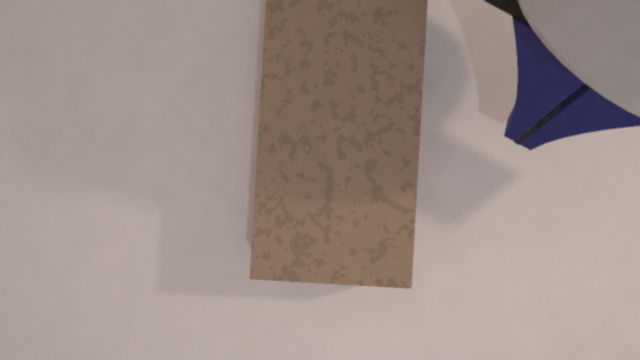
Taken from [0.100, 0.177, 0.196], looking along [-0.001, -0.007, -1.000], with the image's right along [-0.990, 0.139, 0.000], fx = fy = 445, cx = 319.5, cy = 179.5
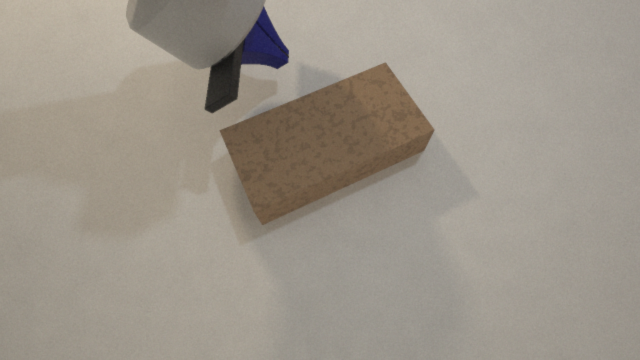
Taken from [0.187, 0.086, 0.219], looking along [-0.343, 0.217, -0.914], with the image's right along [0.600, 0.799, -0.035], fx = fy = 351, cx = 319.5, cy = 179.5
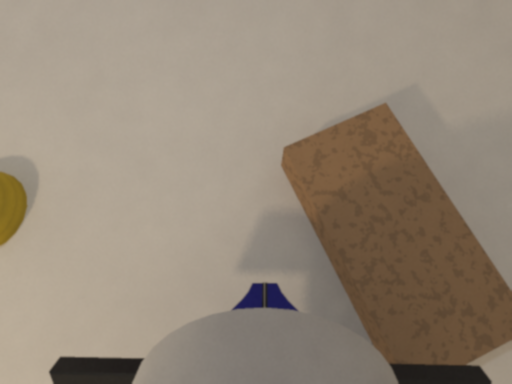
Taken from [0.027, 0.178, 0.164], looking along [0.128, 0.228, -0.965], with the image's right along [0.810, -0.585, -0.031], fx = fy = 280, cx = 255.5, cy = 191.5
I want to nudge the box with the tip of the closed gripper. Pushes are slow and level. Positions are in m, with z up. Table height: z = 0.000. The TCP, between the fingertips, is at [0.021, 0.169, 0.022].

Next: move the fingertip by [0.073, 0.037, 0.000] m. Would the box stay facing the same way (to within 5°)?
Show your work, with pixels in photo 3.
The push goes from [264, 291] to [332, 150].
In photo 3, it goes mostly up.
The center of mass is at [385, 232]. Projected to the push's height, it's at [392, 230].
The push's line passes left of the center of mass.
Pushing up, left of the center of mass, turns it clockwise.
Answer: No.

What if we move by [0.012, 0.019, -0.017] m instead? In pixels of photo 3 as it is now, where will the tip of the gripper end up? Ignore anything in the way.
[261, 246]

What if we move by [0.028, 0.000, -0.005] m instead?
[309, 256]

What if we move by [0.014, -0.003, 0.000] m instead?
[293, 279]

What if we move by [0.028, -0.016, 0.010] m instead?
[335, 285]

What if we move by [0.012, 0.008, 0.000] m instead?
[274, 262]

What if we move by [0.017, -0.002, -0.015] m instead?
[293, 273]
